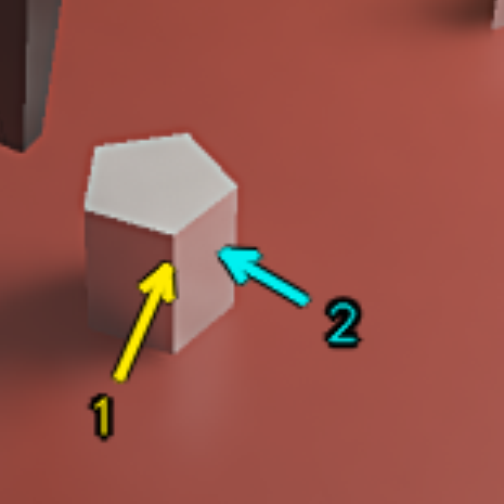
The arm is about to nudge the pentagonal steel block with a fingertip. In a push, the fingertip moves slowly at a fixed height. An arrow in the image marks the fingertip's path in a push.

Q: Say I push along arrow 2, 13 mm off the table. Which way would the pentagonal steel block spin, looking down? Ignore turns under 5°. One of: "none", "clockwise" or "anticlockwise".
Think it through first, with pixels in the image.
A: The push goes from (303, 299) to (225, 254).
In the image, it goes mostly left.
The center of mass is at (155, 242). Projected to the push's height, it's at (156, 266).
The push's line passes above the center of mass.
Pushing left, above the center of mass, turns it counterclockwise.
Answer: anticlockwise
